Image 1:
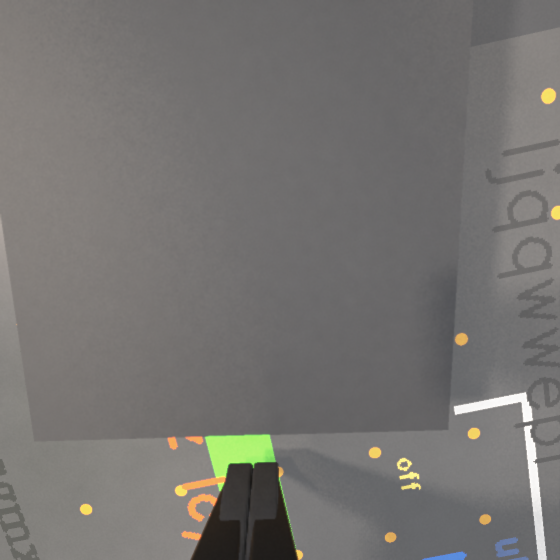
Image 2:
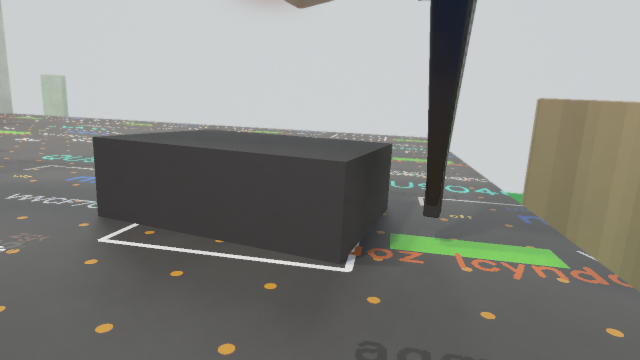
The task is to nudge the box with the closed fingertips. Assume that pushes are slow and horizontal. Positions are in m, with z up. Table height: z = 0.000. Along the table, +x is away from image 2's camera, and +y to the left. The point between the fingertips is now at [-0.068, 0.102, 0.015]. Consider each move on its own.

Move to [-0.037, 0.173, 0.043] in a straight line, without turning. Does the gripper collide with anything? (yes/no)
yes

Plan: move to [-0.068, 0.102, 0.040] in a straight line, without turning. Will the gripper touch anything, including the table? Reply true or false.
false

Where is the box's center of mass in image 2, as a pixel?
[256, 177]

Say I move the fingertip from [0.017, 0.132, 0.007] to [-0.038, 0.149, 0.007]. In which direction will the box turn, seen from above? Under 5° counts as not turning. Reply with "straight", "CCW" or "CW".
CW

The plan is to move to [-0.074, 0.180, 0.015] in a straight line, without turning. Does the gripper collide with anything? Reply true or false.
true

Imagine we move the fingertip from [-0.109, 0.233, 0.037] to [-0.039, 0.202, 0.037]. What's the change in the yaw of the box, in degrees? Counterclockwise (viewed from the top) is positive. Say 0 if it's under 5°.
0

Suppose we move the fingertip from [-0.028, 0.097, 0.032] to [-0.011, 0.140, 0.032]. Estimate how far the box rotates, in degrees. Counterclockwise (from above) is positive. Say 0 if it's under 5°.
7

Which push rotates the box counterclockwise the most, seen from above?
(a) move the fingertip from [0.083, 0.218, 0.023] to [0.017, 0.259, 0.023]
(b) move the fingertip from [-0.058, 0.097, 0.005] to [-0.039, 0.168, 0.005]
(a)

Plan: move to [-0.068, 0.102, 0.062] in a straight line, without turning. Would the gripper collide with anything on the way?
No

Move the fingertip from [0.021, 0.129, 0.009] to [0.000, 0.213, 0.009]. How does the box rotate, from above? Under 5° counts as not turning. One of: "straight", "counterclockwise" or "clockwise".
counterclockwise

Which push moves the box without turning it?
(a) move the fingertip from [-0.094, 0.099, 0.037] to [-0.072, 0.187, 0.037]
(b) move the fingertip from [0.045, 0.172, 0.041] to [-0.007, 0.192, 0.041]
(b)

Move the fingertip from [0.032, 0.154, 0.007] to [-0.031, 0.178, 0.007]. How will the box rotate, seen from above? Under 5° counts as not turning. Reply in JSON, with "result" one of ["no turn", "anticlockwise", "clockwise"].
{"result": "clockwise"}

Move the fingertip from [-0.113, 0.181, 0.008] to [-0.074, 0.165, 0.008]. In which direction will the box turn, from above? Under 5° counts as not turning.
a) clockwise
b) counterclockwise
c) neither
b

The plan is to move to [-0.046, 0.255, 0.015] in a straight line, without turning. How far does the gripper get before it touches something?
About 0.030 m
